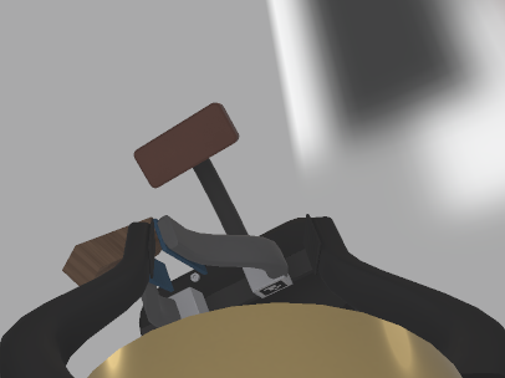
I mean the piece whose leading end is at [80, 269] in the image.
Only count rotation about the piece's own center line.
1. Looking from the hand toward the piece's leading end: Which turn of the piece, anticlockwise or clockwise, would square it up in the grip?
anticlockwise
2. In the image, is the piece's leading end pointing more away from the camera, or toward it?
toward
